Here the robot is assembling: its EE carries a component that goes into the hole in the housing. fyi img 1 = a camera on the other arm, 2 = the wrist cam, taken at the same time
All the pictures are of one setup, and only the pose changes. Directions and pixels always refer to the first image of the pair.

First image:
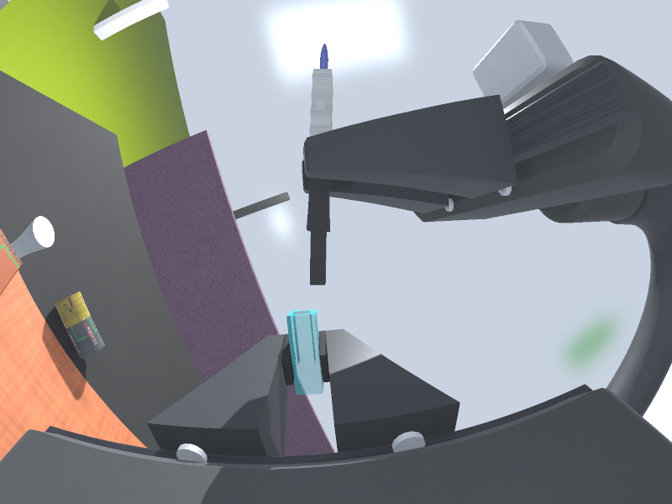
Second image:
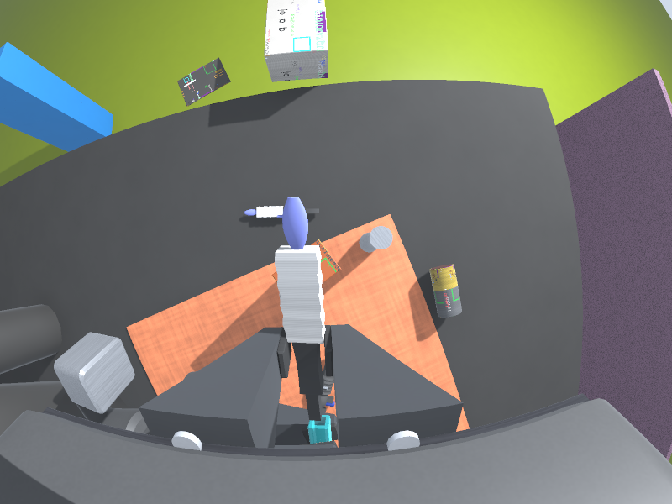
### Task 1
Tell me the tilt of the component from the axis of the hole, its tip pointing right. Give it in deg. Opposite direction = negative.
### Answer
-6
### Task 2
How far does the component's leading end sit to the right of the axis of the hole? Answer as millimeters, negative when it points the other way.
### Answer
5.2
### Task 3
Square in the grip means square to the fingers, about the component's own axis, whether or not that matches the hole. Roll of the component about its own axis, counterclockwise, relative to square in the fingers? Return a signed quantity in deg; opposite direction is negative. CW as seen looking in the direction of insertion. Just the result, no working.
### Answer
-8
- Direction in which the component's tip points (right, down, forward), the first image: [-0.02, 1.00, 0.00]

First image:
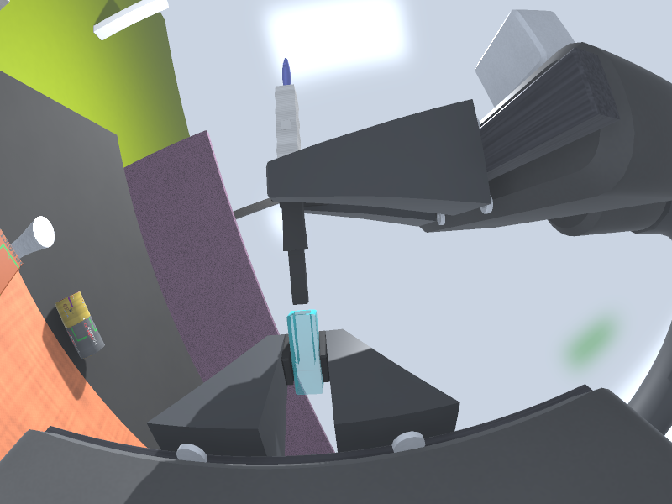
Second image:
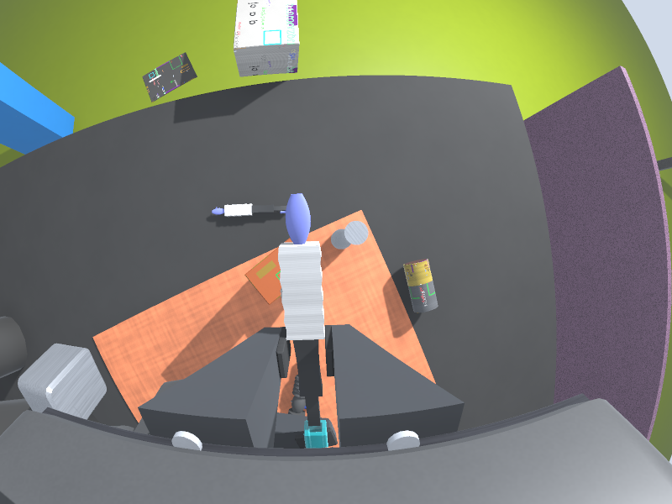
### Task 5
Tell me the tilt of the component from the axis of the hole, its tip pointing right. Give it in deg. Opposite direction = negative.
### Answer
0
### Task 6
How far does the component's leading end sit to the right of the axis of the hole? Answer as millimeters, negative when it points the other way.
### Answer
0.0
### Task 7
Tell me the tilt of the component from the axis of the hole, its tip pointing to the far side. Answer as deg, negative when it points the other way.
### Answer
0
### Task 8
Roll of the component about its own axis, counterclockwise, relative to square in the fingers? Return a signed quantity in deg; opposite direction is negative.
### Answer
0
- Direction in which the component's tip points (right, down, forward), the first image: [0.08, 1.00, 0.00]

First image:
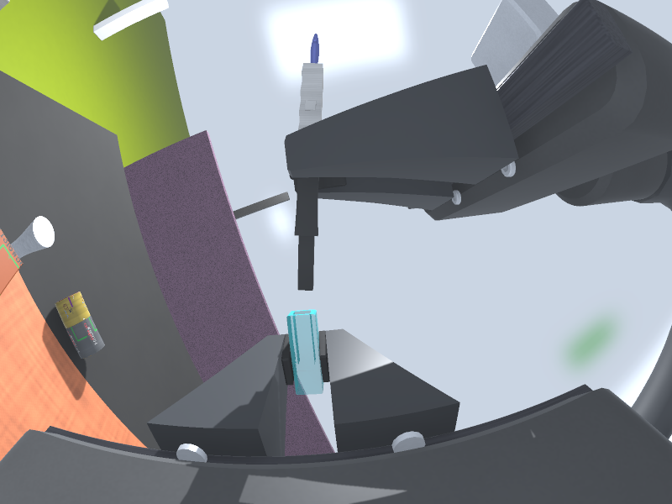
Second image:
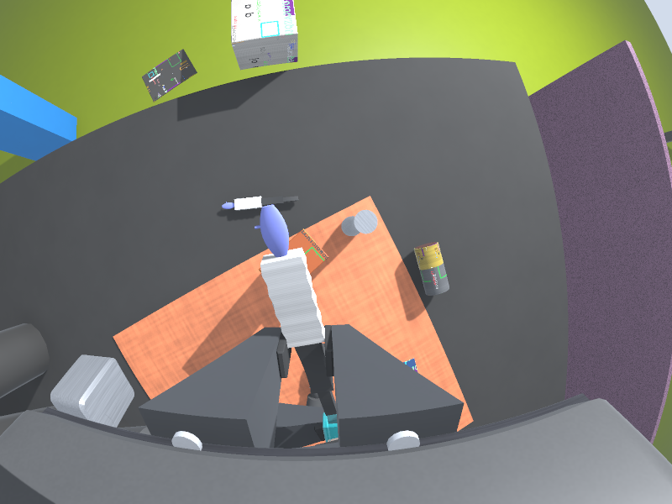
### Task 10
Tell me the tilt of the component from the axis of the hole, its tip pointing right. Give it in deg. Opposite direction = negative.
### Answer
-6
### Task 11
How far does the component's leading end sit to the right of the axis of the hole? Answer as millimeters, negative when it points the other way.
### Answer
1.7
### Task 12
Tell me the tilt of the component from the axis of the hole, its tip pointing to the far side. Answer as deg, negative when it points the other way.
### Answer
6
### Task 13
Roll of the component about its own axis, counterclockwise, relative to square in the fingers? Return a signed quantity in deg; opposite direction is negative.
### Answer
1
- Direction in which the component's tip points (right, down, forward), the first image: [-0.03, 0.99, 0.10]

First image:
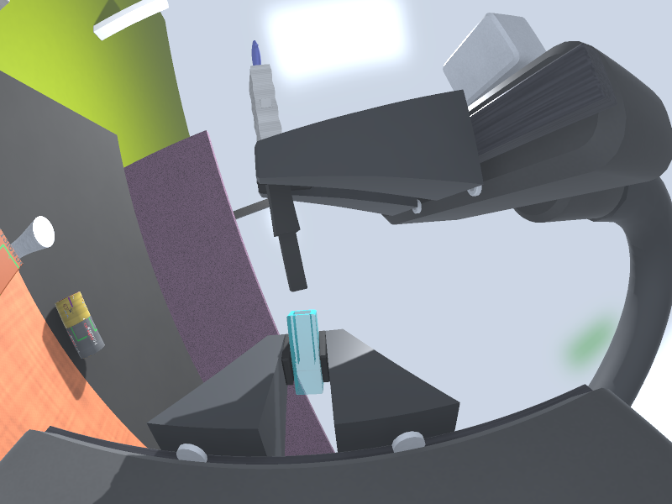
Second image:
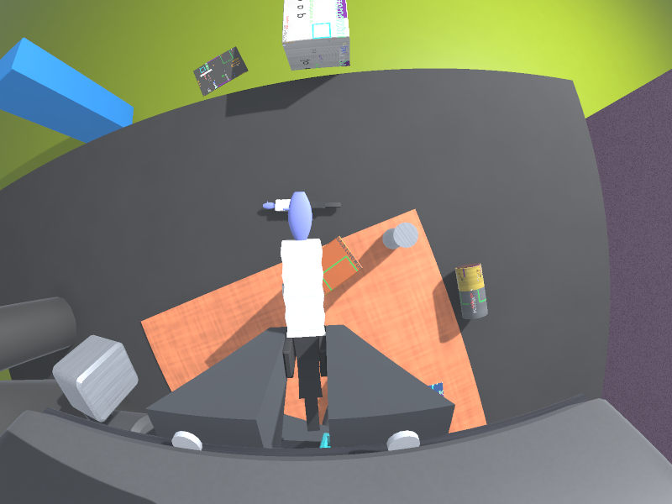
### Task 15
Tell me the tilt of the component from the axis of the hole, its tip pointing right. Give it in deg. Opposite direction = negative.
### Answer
7
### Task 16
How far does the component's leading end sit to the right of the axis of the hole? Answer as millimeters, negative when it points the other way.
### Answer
-0.3
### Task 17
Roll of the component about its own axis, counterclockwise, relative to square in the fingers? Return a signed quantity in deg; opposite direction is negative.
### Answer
5
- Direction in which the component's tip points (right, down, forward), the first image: [0.21, 0.98, 0.01]

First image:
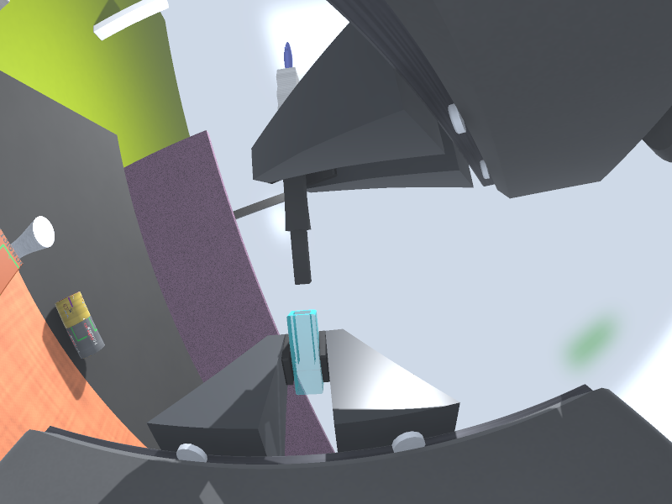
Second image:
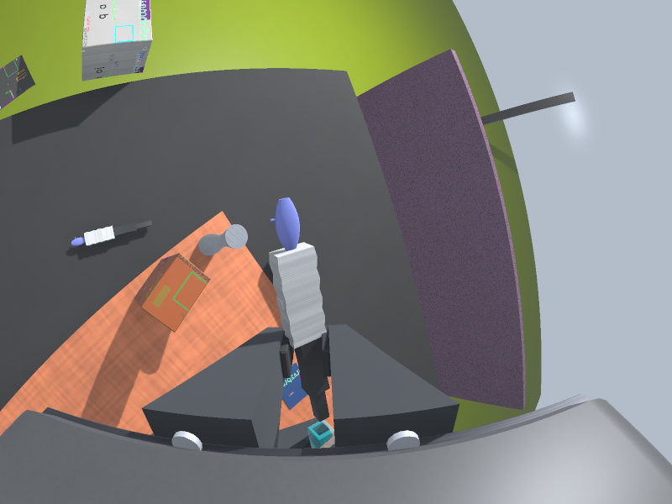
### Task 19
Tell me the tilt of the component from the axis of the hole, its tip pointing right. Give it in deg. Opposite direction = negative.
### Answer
0
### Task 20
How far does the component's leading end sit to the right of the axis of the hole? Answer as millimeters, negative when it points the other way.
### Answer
1.2
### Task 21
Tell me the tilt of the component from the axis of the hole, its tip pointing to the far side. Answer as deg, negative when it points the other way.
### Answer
2
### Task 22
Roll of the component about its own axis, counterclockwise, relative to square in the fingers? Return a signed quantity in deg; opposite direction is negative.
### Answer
32
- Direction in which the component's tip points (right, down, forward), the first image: [0.08, 1.00, 0.03]
